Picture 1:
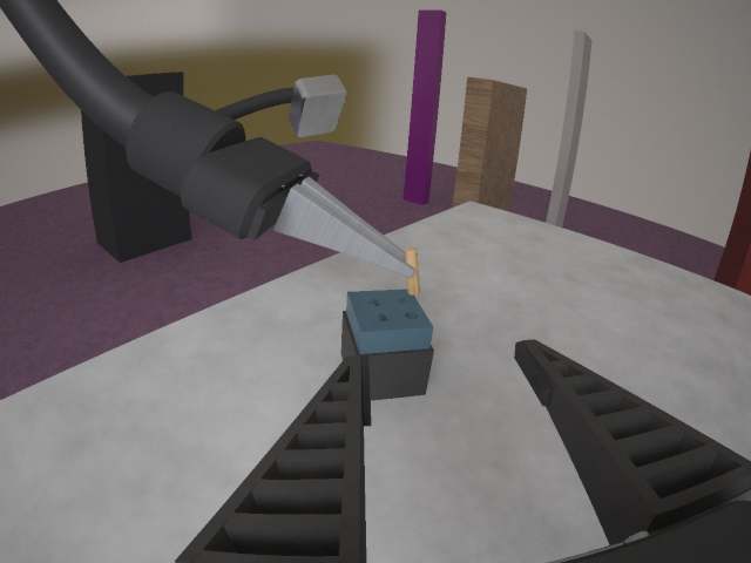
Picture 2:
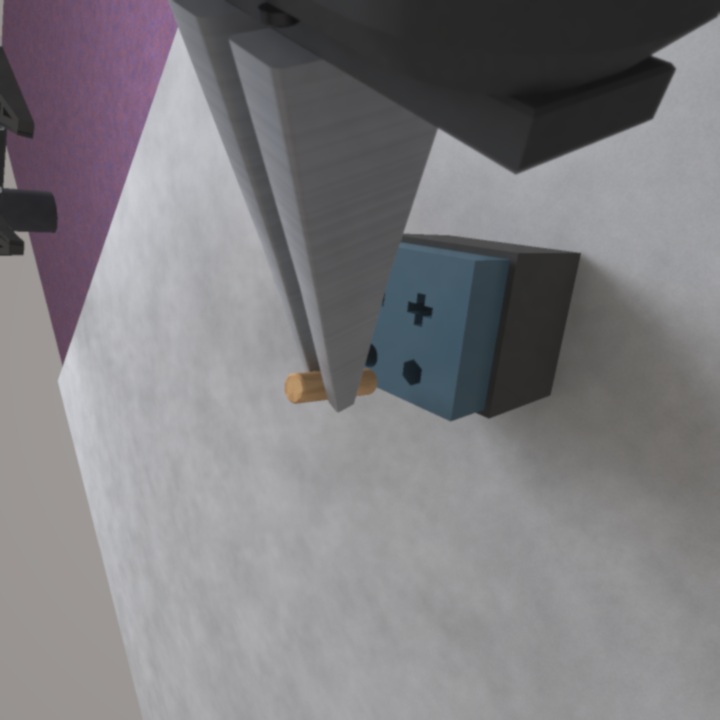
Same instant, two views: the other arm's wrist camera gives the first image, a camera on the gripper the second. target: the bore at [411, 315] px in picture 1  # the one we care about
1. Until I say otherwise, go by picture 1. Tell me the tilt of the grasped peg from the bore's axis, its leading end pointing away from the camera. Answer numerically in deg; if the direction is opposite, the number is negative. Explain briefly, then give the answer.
Leading end at (414, 293)
30 mm back along its center line: (411, 253)
If it were straight, that would be at (419, 254)
The difference has a component of 0.9 px farther from the camera
At about 0.55 px/mm, that's 0.9 / 0.55 = 1.6 mm
Its back end leans asin(1.6 / 30) = 3° that way, so its leading end points closer to the camera
Answer: -3

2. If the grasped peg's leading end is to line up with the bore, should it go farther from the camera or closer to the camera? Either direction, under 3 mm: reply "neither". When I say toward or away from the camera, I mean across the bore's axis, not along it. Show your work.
Picture 1: leading end at (414, 293), bore at (411, 315)
Picture 2: leading end at (368, 381), bore at (368, 355)
Let g be the gap along the axis, d the offset away from picture 1's camera, and s the offset to the right in picture 1
s ≈ -0.4 mm
In picture 1 it looks 16.1 mm out along the axis: 0.86 g + 0.51 d = 16.1
In picture 2 it looks 1.8 mm out along the axis: 0.74 g - 0.48 d + 0.46 s = 1.8
Solving: g = 11.1 mm, d = 12.9 mm
Answer: closer

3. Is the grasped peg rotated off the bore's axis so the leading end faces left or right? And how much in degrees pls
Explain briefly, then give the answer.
Leading end at (414, 293)
30 mm back along its center line: (411, 253)
If it were straight, that would be at (419, 254)
The difference has a component of 8.0 px left
At about 1.45 px/mm, that's 8.0 / 1.45 = 5.5 mm
Its back end leans asin(5.5 / 30) = 11° that way, so its leading end points right
Answer: right, 11 deg

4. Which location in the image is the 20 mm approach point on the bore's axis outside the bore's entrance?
(415, 290)

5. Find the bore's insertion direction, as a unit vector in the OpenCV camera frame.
[-0.06, 0.89, 0.44]

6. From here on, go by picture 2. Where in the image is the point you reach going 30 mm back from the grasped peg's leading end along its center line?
(302, 387)

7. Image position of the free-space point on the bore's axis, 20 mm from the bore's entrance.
(325, 363)

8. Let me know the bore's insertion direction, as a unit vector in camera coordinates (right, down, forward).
[0.74, -0.14, 0.65]

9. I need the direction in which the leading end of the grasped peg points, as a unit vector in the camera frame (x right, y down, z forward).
[0.64, -0.03, 0.77]

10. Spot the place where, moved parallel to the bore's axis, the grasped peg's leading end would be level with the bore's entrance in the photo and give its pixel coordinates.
(391, 376)

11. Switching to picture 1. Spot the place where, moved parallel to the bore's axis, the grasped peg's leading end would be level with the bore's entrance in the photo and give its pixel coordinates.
(412, 306)

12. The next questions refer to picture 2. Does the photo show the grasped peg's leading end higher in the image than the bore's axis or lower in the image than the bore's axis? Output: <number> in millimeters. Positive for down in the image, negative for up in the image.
8.9
